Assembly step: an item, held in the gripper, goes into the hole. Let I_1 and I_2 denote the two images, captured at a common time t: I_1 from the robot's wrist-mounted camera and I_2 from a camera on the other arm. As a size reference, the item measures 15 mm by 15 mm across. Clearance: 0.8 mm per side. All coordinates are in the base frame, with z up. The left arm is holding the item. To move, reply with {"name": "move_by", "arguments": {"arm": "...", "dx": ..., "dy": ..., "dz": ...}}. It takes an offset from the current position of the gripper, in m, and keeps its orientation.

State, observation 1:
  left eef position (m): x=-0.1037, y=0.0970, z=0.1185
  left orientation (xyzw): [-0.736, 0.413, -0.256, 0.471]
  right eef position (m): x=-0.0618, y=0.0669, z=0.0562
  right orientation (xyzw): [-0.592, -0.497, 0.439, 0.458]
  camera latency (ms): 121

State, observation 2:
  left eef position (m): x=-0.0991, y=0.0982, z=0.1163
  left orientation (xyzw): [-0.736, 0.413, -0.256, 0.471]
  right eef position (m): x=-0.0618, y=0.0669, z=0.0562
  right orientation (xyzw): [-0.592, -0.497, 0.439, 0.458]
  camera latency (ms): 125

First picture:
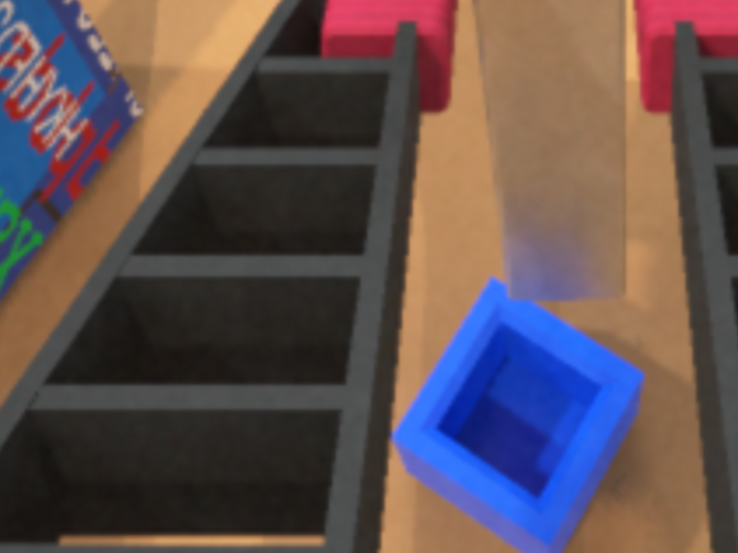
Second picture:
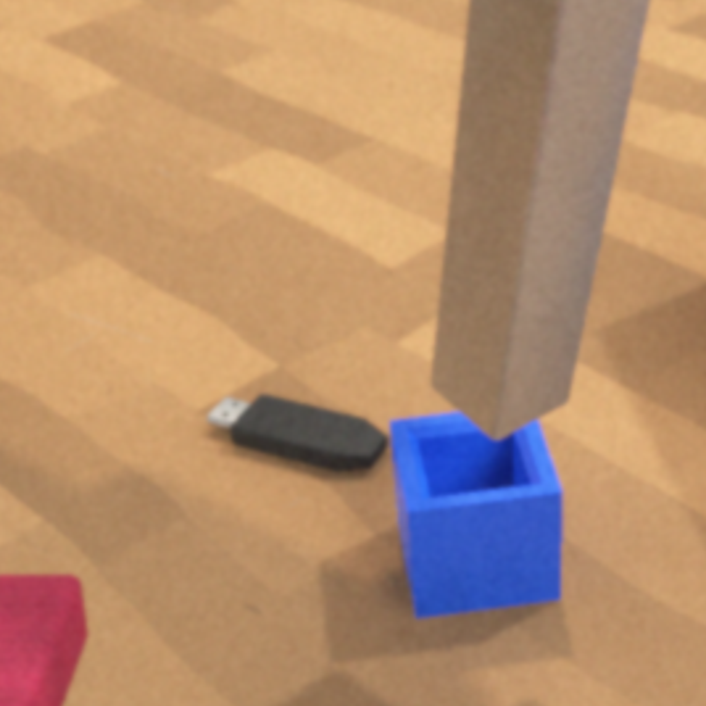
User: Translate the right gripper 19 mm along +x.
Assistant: {"name": "move_by", "arguments": {"arm": "right", "dx": 0.0190, "dy": 0.0000, "dz": 0.0000}}
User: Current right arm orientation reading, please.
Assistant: [-0.592, -0.497, 0.439, 0.458]
